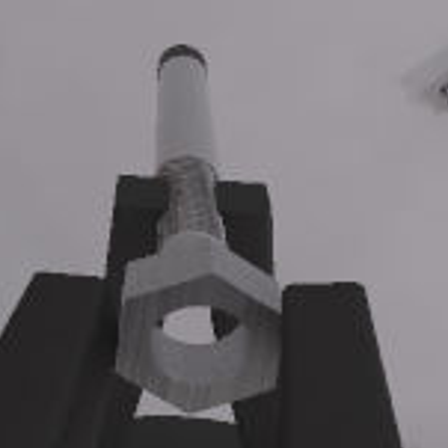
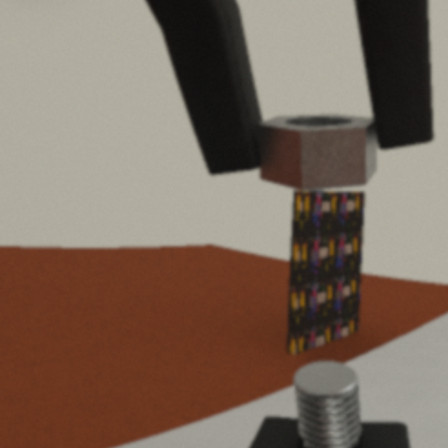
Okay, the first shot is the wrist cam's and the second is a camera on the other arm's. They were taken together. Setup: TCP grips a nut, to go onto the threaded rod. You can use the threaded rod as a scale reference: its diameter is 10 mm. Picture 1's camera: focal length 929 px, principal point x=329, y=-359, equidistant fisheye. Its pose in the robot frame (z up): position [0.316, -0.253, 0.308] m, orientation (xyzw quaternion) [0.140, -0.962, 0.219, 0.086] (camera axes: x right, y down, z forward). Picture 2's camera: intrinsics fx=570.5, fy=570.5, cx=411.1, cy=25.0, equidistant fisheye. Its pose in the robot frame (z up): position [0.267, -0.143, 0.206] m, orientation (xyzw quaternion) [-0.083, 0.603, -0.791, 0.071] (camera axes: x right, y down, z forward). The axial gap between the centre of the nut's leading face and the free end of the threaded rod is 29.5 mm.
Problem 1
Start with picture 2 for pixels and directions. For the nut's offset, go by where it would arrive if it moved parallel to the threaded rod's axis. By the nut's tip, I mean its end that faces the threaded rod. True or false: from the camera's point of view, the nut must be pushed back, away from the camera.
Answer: False

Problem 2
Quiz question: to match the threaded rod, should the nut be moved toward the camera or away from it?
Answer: Toward it

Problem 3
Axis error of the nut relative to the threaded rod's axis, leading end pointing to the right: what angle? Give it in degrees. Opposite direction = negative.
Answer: -0.1
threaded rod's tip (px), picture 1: x=193, y=261
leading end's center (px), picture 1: x=197, y=306
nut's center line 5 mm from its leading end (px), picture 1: x=199, y=329
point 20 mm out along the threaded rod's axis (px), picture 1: x=199, y=333
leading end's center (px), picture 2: x=320, y=176
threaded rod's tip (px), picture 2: x=325, y=376
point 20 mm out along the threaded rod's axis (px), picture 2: x=318, y=258
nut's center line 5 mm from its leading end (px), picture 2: x=319, y=144
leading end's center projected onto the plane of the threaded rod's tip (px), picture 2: x=328, y=345
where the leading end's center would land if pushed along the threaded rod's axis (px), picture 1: x=189, y=202
